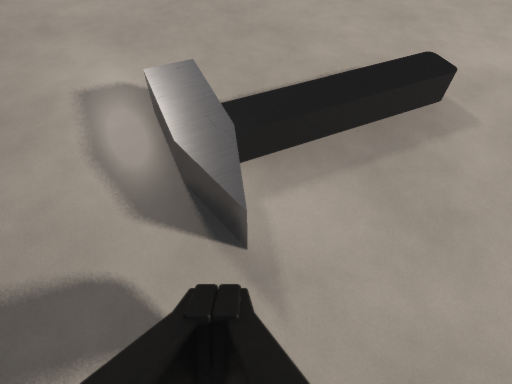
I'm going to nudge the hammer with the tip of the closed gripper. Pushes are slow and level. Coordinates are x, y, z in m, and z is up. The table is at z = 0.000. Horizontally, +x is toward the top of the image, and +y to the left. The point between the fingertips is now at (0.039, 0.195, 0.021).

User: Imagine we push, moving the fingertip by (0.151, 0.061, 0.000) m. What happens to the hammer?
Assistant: It slides along with almost no turn.

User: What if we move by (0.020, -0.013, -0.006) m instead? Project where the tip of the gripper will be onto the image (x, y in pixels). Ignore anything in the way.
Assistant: (257, 269)

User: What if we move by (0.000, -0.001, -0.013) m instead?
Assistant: (224, 330)
